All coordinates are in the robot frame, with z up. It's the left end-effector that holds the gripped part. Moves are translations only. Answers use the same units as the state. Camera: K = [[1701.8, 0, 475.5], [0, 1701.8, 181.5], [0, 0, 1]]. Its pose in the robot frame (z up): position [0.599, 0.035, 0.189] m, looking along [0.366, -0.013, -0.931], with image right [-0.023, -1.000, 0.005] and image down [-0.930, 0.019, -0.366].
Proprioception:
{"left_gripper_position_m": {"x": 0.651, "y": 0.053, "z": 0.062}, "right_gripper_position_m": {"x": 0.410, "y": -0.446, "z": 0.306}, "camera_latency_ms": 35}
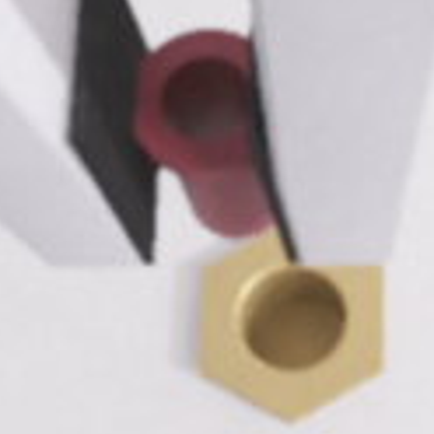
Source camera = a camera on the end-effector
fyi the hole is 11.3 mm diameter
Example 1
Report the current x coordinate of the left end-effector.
0.651

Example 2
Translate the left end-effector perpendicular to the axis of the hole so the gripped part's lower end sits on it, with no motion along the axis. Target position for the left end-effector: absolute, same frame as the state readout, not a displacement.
{"x": 0.651, "y": 0.052, "z": 0.062}

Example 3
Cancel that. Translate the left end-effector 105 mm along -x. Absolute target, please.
{"x": 0.546, "y": 0.053, "z": 0.062}
